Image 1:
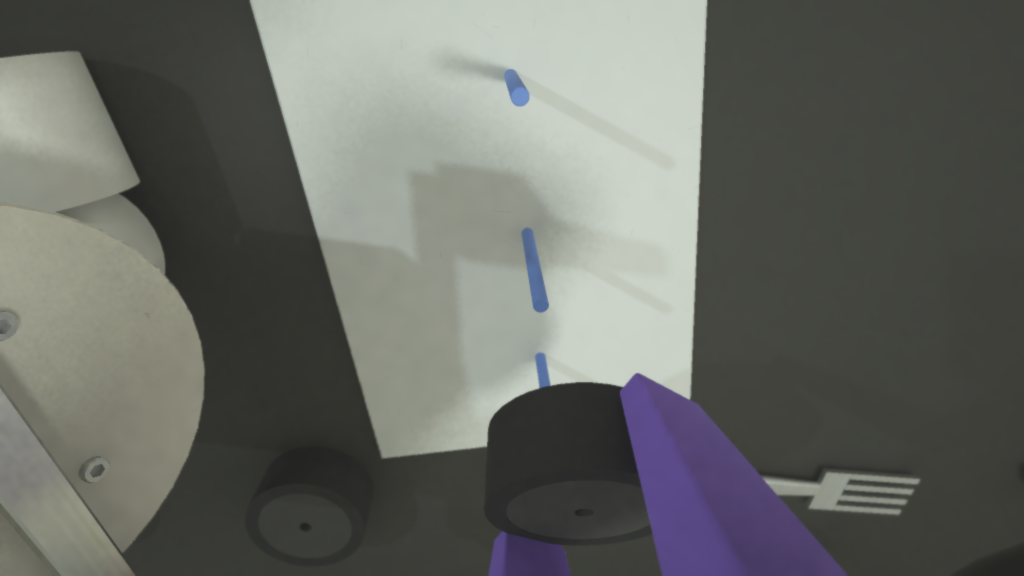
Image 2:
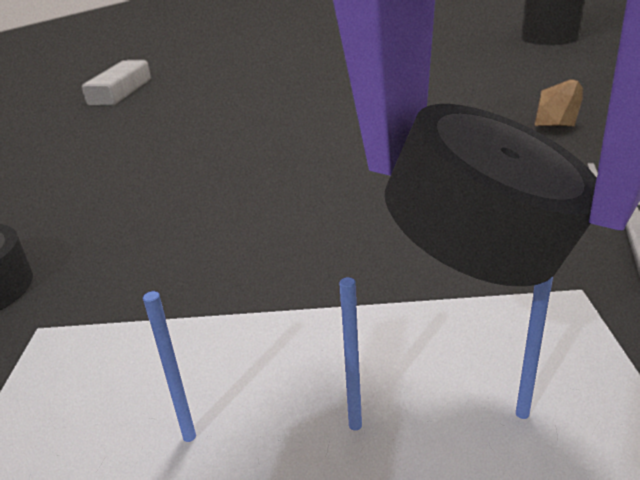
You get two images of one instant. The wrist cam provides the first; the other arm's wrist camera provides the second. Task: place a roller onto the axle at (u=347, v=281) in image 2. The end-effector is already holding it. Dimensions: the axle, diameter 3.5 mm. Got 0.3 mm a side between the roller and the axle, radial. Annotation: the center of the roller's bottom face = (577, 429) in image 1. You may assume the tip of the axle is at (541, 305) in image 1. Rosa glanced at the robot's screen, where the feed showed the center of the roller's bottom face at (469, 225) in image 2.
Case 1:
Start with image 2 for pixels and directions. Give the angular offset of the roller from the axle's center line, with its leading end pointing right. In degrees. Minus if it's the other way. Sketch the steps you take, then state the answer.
Leading end at (469, 225)
10 mm back along its center line: (491, 186)
If it were straight, that would be at (472, 183)
The difference has a component of 18.4 px right
At about 5.03 px/mm, that's 18.4 / 5.03 = 3.7 mm
Its back end leans asin(3.7 / 10) = 22° that way, so its leading end points left
=> -22
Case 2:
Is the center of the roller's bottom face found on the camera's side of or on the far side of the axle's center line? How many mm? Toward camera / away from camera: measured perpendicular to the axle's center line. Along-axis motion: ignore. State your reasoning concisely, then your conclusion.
Image 2: leading end at (469, 225), axle at (347, 281)
Image 1: leading end at (577, 429), axle at (541, 305)
Let g be the gap along the axis, d the offset away from image 2's camera, and s the offset to the right in image 2
s ≈ 25.8 mm
In image 2 it looks 10.7 mm out along the axis: 0.81 g + 0.58 d - 0.07 s = 10.7
In image 1 it looks 2.9 mm across the axis (right is positive): 0.97 d - 0.23 s = 2.9
Solving: g = 8.9 mm, d = 9.1 mm
=> Far side, 9.1 mm
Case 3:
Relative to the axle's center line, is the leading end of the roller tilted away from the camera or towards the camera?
Away
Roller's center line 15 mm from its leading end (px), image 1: (582, 497)
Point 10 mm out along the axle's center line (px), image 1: (545, 329)
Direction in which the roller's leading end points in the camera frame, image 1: [0.01, -0.74, 0.68]
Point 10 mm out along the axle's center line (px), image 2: (345, 242)
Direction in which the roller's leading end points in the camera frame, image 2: [-0.29, 0.77, 0.57]
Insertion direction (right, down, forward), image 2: [0.07, 0.85, 0.52]
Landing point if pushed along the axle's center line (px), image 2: (467, 259)
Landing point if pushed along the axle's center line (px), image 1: (571, 404)
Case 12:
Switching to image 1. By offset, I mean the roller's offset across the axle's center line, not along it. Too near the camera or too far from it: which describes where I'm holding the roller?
Too far from it.
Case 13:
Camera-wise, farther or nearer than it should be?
Farther
